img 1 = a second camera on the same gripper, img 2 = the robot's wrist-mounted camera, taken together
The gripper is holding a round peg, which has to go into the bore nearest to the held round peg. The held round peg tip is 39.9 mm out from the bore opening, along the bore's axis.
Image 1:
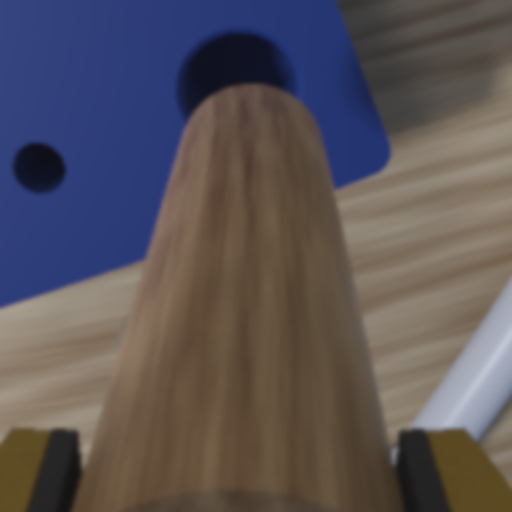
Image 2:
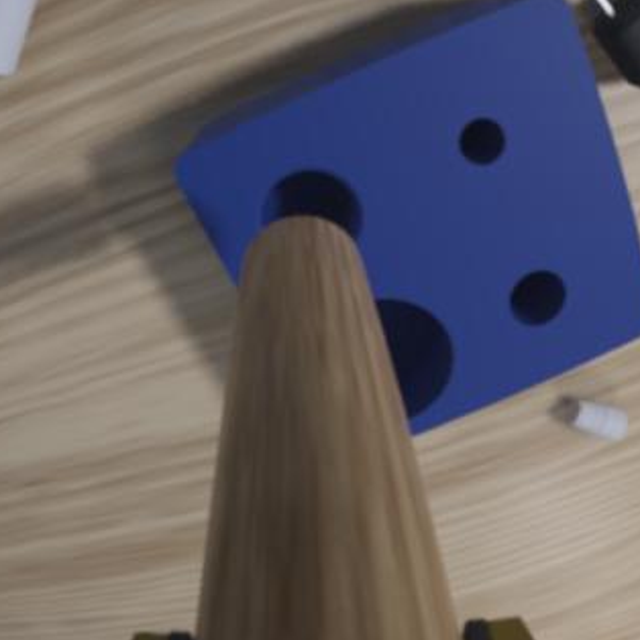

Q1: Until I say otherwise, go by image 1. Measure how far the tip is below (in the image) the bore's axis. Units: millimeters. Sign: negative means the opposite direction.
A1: 1.3
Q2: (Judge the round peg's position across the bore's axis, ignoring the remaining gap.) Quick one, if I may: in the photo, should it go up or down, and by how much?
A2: Up, 1.3 mm
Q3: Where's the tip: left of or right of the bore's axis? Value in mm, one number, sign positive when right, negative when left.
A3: 2.6
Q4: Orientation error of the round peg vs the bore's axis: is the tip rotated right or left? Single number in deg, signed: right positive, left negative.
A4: 1
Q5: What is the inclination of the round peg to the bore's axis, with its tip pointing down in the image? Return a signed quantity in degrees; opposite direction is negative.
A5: 1
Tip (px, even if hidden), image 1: [252, 150]
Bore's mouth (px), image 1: [240, 90]
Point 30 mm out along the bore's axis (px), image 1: [239, 128]
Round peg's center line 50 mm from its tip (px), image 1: [248, 263]
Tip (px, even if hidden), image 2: [301, 270]
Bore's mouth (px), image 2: [309, 218]
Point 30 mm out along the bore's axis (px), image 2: [312, 258]
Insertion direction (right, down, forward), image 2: [0.03, -0.40, 0.92]
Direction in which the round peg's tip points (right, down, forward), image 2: [0.01, -0.41, 0.91]
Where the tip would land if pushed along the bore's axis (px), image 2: [299, 214]
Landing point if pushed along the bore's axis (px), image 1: [251, 96]
